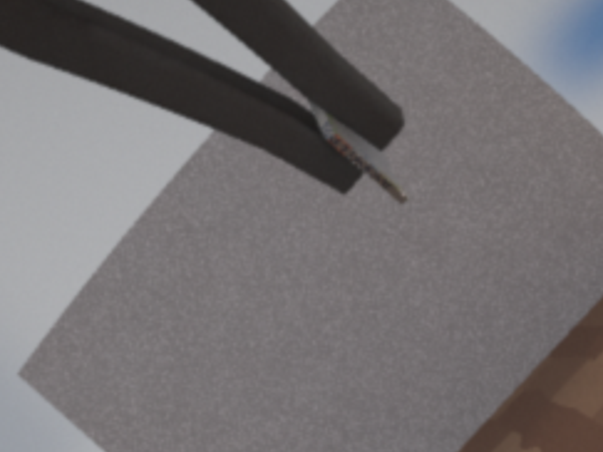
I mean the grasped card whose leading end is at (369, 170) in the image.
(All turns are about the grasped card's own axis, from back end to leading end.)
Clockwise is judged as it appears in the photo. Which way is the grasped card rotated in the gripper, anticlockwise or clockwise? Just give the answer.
clockwise
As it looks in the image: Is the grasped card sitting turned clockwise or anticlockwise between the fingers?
clockwise
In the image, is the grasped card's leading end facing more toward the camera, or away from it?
toward
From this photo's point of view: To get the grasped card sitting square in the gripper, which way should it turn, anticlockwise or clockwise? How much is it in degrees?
anticlockwise, 9 degrees
